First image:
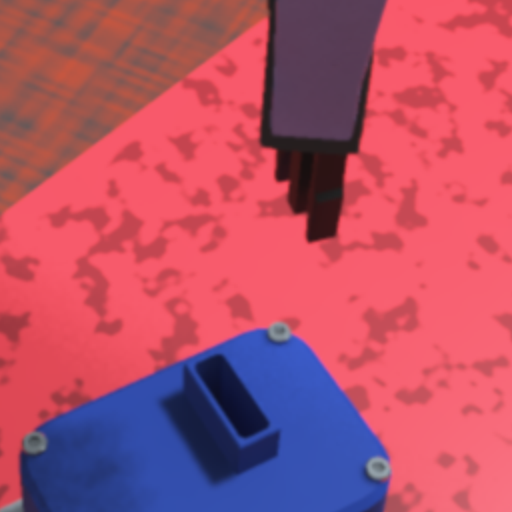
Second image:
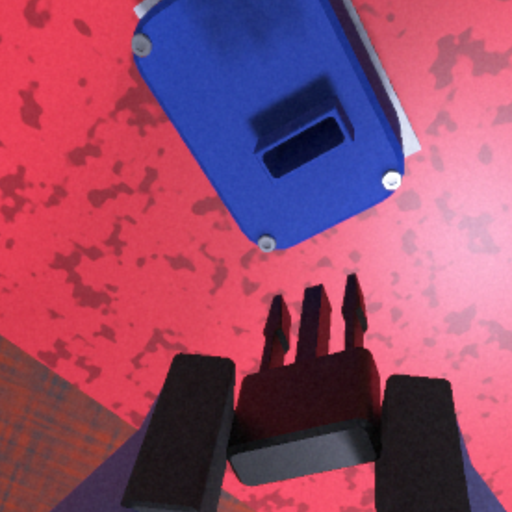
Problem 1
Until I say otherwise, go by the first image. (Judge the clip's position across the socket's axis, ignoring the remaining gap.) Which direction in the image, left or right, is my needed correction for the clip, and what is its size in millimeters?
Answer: Left, 11 mm
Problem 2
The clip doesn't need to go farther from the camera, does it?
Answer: No, it doesn't.
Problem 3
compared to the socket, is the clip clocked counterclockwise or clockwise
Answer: clockwise
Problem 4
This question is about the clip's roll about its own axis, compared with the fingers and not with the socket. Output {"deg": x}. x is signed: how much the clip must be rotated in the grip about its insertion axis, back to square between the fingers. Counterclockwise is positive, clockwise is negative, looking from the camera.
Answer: {"deg": -24}
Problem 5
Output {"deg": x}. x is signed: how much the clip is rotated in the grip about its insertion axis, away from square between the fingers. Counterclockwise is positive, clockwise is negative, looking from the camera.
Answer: {"deg": 24}
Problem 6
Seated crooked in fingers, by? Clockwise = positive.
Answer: -24°
